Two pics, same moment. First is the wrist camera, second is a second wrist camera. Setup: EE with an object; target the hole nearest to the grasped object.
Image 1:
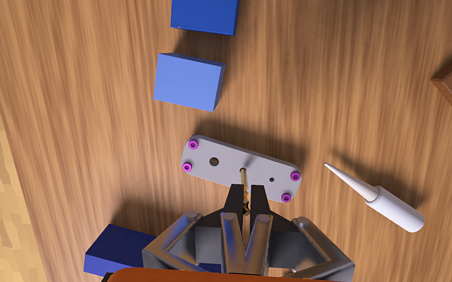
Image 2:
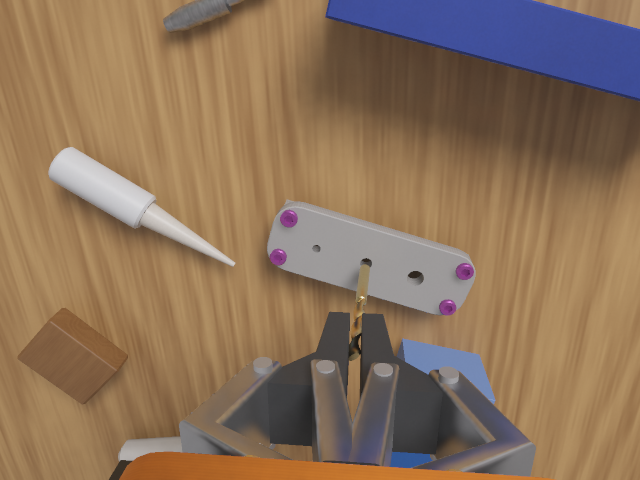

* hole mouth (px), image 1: (243, 170)
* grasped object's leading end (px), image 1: (243, 171)
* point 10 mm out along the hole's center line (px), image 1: (242, 177)
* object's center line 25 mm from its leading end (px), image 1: (245, 188)
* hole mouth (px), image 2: (366, 263)
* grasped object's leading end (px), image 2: (365, 268)
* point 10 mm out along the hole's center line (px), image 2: (366, 275)
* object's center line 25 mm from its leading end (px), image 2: (360, 304)
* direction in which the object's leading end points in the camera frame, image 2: [0.15, -0.43, 0.89]
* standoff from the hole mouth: 3 mm
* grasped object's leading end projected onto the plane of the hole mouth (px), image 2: (364, 265)
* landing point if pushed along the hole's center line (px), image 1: (243, 169)
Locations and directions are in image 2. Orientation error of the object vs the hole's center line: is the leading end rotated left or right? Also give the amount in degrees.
4° right
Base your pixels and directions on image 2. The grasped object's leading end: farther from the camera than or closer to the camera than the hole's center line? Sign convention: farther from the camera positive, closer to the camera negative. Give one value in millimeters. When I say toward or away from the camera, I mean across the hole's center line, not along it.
1
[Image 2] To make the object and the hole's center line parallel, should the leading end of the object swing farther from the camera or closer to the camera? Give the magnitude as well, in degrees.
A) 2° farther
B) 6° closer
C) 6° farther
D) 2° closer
A
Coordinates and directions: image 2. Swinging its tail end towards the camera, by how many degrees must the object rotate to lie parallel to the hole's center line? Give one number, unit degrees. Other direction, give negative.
2
